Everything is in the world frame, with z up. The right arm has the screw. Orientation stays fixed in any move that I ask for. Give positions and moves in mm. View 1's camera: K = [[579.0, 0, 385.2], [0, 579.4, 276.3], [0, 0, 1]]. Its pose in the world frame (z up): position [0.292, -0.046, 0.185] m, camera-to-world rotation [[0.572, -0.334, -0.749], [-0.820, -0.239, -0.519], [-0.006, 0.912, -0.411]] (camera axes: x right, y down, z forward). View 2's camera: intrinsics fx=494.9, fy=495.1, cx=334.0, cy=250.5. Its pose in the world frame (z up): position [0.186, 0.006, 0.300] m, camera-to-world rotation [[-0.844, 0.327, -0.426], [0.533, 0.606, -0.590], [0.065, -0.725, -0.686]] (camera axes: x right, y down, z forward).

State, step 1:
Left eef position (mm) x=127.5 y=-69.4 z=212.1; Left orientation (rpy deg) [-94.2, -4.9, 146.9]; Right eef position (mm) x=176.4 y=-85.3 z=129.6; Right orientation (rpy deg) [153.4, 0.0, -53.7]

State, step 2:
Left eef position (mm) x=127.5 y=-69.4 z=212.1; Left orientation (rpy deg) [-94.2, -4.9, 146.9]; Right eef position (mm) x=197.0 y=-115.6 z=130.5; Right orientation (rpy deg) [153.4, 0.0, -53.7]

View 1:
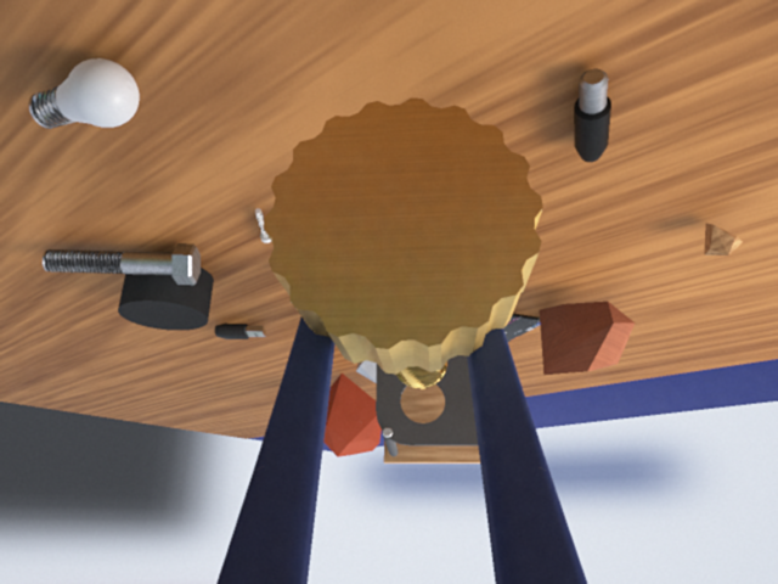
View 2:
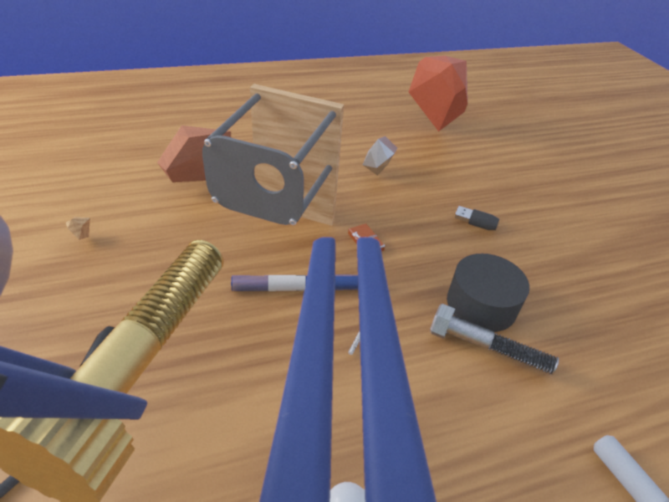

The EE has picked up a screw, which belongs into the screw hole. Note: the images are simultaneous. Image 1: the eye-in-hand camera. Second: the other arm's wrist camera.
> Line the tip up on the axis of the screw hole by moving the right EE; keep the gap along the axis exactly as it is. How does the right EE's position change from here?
x=0.8 y=-1.0 z=-1.9

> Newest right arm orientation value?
[153.4, 0.0, -53.7]

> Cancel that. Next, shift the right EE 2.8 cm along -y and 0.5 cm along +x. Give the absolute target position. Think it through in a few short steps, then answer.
Now at x=197.0 y=-115.6 z=130.5
Move by x=5.0 y=-28.0 z=0.0
x: 197.0 + 5.0 = 202.0
y: -115.6 - 28.0 = -143.6
z: 130.5 + 0.0 = 130.5
Final answer: x=202.0 y=-143.6 z=130.5
